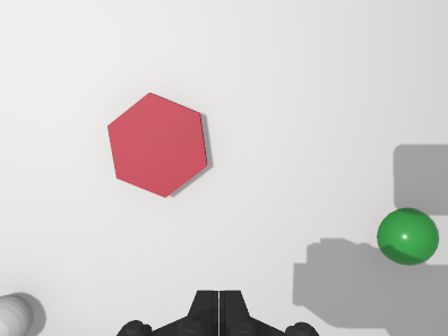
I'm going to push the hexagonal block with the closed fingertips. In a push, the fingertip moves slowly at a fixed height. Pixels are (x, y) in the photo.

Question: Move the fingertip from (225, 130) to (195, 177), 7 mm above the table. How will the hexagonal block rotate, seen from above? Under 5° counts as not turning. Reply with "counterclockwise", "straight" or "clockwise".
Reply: clockwise
